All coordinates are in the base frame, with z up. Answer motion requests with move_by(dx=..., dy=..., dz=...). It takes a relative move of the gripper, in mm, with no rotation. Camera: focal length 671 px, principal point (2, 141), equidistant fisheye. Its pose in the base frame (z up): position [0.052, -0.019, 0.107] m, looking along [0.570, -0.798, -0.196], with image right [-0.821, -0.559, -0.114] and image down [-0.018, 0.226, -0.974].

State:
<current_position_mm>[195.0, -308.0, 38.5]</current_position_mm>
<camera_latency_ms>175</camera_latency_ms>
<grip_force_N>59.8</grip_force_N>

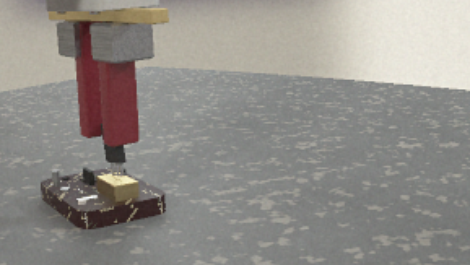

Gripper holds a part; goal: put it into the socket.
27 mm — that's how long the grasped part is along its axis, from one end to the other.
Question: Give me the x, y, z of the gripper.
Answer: [195.0, -308.0, 38.5]
